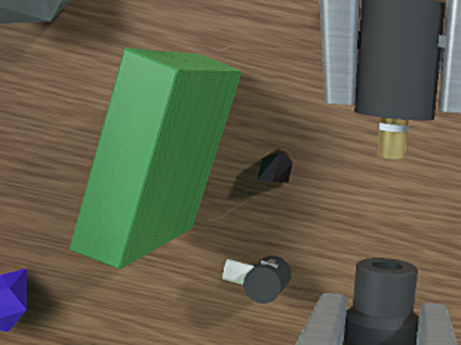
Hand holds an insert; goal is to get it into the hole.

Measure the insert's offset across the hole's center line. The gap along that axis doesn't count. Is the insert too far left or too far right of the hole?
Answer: left
